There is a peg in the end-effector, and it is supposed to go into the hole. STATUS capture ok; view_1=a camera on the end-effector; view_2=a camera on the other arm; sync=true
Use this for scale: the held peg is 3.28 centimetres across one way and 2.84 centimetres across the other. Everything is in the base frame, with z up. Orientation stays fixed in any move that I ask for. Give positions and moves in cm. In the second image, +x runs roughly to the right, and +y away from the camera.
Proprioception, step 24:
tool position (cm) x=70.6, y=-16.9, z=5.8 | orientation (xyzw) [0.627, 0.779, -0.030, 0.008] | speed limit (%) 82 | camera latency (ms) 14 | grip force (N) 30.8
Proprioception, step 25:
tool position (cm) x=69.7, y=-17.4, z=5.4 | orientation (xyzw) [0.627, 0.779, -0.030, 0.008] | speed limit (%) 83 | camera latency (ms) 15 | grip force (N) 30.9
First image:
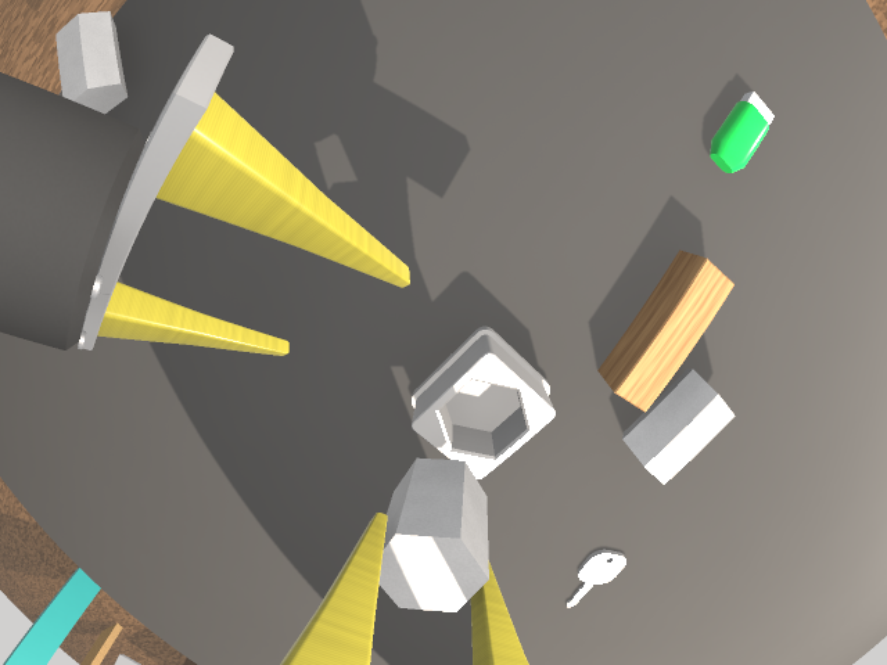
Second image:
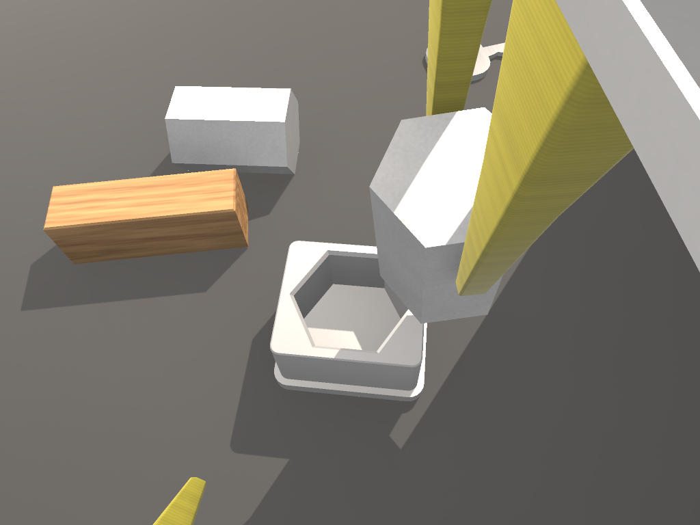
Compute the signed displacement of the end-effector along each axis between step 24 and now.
x=-0.9, y=-0.5, z=-0.4

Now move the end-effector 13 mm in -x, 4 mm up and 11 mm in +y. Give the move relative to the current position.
x=-1.3, y=1.1, z=0.4

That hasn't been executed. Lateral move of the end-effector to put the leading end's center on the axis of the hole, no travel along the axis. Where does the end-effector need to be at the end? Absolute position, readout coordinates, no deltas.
x=67.3, y=-17.5, z=5.4
